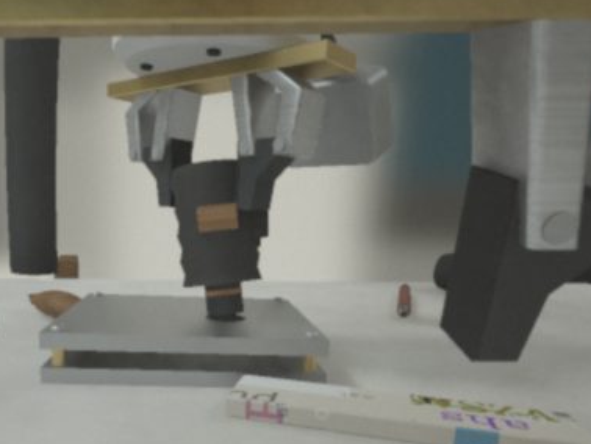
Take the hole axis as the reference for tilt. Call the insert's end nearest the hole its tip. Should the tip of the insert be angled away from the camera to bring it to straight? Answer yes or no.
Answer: yes
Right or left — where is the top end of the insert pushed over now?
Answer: It is pushed over to the left.
